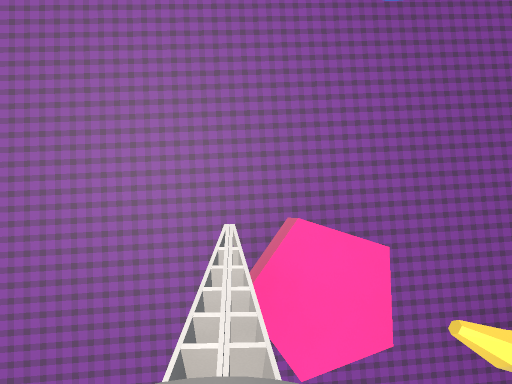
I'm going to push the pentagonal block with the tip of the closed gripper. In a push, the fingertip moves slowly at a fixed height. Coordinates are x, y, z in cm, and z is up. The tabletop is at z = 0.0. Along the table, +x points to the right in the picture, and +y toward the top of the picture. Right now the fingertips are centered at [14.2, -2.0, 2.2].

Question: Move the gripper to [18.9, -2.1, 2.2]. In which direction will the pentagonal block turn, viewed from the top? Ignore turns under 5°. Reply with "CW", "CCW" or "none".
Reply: CW
